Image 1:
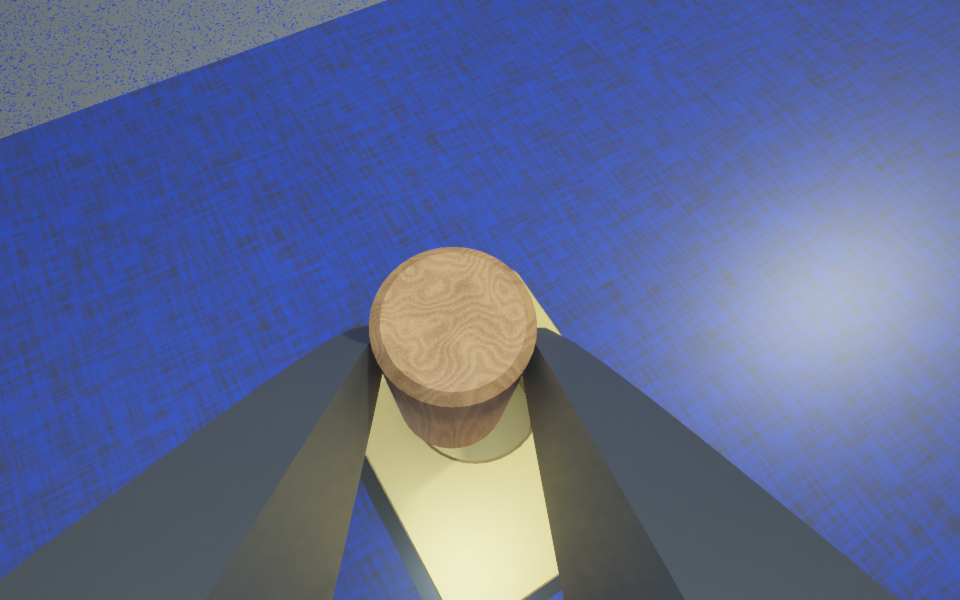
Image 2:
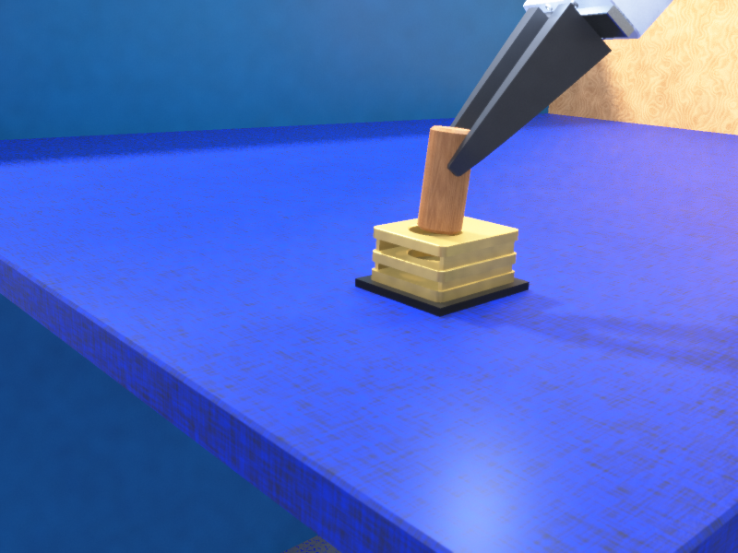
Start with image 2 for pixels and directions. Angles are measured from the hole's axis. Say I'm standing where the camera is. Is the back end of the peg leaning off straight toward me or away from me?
Away
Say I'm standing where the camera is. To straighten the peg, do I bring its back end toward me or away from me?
Toward
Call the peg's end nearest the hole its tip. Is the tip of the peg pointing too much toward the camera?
Yes
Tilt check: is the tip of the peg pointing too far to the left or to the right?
left
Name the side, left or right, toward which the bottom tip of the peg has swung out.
left
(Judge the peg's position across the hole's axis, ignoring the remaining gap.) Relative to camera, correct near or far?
Far
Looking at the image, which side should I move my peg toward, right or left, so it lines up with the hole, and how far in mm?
Left, 2.0 mm
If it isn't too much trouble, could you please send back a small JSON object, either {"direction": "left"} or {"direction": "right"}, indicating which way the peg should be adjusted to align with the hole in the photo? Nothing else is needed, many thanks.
{"direction": "left"}
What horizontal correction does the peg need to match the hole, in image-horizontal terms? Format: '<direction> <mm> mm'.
left 2.0 mm
